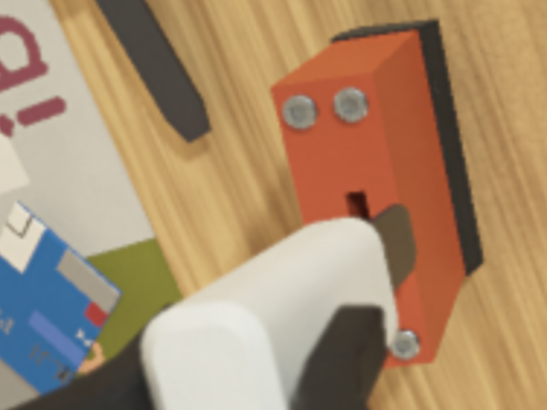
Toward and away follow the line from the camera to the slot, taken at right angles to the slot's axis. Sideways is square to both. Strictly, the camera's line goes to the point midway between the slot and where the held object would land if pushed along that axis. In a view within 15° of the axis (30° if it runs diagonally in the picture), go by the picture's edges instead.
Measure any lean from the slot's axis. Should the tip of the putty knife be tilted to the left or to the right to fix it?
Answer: The tip should be tilted to the left.

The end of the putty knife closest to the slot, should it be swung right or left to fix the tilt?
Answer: It should be swung left.

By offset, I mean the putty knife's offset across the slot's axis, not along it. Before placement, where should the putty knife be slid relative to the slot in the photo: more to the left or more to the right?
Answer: It should be slid more to the left.

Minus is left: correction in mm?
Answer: -8.4 mm

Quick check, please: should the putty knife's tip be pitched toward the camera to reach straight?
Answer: Yes

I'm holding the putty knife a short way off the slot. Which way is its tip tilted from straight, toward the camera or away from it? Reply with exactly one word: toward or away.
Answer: away

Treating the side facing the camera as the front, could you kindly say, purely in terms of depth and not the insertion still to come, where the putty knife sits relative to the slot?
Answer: In front of it

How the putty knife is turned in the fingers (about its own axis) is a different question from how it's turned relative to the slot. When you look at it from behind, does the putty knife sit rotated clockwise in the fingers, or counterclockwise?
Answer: counterclockwise
